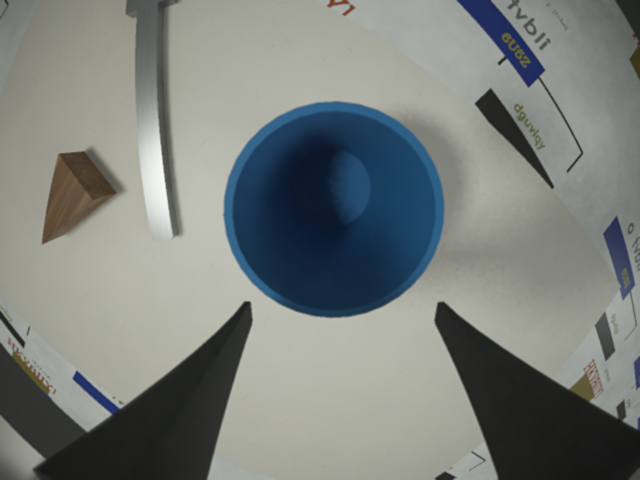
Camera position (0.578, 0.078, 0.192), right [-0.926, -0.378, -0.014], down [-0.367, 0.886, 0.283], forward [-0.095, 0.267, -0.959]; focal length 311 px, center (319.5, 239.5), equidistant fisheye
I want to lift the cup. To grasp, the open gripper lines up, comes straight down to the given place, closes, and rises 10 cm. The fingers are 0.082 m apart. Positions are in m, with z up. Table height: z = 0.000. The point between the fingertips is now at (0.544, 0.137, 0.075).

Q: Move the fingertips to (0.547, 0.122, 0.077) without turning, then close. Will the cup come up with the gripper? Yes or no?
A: No

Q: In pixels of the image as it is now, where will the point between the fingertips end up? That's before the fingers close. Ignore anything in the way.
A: (354, 285)

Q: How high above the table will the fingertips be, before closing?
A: 0.077 m

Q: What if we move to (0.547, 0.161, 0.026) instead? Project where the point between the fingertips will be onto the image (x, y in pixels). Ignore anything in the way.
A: (320, 303)

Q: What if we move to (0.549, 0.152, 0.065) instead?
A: (322, 324)

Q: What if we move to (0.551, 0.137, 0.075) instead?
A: (330, 308)

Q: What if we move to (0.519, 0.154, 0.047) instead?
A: (370, 327)
